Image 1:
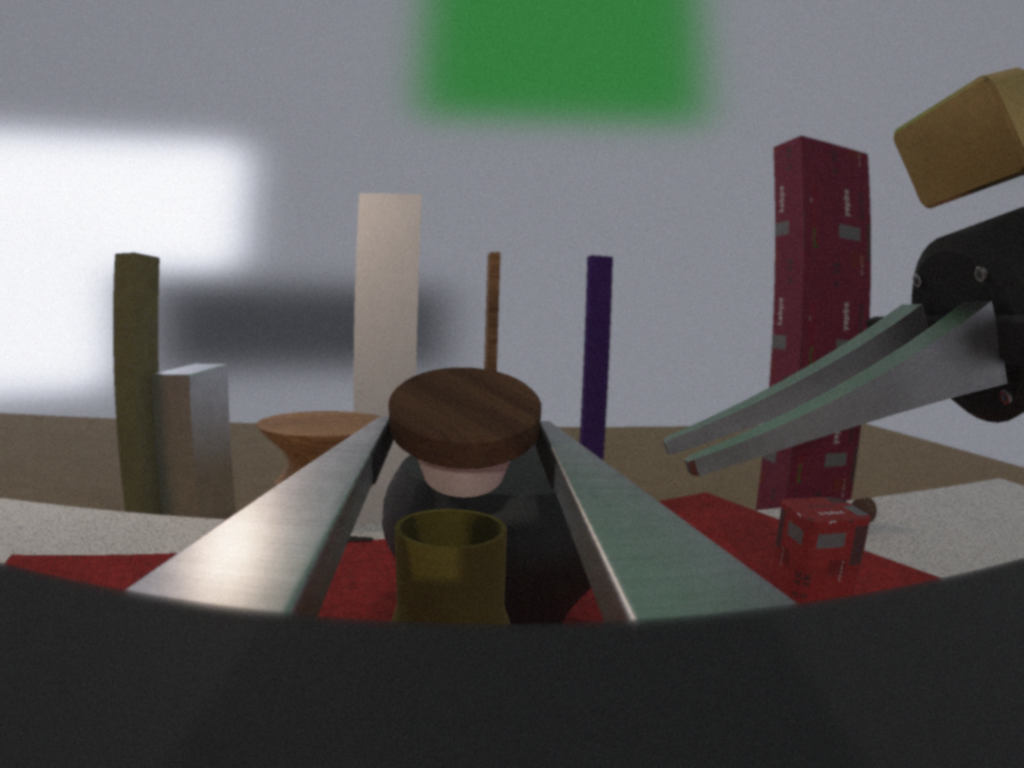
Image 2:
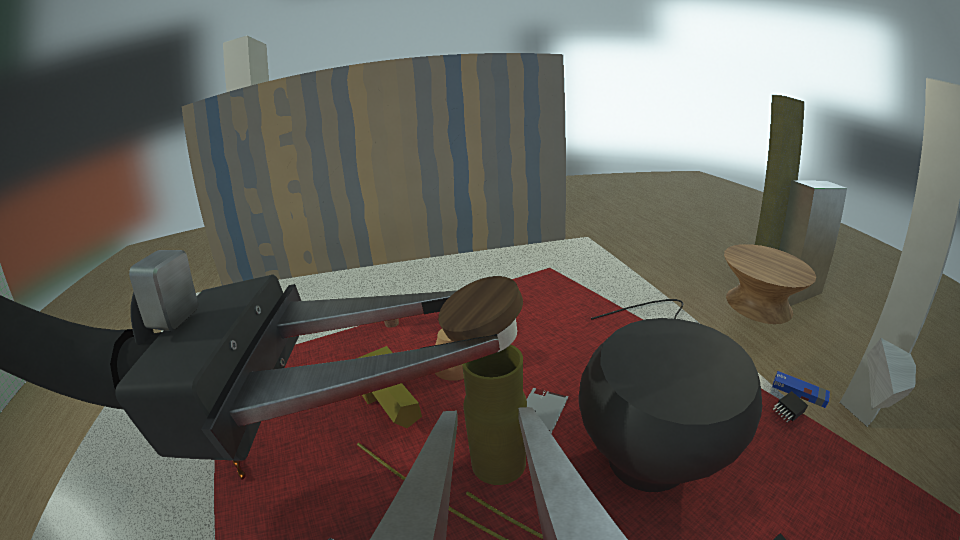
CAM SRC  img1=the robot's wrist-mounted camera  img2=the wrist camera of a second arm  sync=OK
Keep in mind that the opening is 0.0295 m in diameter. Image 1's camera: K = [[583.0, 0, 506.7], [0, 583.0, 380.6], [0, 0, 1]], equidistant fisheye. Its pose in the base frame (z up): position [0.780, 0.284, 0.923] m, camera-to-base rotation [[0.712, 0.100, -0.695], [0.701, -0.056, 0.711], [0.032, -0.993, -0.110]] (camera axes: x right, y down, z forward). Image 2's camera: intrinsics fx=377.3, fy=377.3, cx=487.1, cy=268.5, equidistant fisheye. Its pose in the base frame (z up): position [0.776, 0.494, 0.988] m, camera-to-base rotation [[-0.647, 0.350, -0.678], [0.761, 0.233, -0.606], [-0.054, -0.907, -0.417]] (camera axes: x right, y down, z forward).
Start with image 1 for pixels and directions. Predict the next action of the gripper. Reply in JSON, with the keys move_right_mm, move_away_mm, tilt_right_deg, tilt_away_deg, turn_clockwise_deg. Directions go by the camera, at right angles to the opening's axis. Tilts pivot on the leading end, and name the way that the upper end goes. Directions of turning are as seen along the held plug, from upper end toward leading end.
{"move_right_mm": -3.5, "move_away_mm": -1.9, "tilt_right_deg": 0, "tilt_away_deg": 20, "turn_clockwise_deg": 0}
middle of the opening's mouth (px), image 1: [450, 527]
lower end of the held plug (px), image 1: [463, 472]
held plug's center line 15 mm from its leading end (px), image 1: [464, 428]
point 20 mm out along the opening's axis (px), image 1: [451, 461]
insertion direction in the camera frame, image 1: [-0.03, 0.99, 0.11]
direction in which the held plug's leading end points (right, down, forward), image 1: [-0.06, 0.89, 0.44]
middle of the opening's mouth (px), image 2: [492, 359]
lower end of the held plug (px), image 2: [495, 337]
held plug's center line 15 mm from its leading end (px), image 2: [483, 315]
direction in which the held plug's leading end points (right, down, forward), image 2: [0.39, 0.81, 0.43]
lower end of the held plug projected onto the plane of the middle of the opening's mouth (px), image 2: [497, 362]
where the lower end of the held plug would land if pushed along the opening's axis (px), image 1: [462, 525]
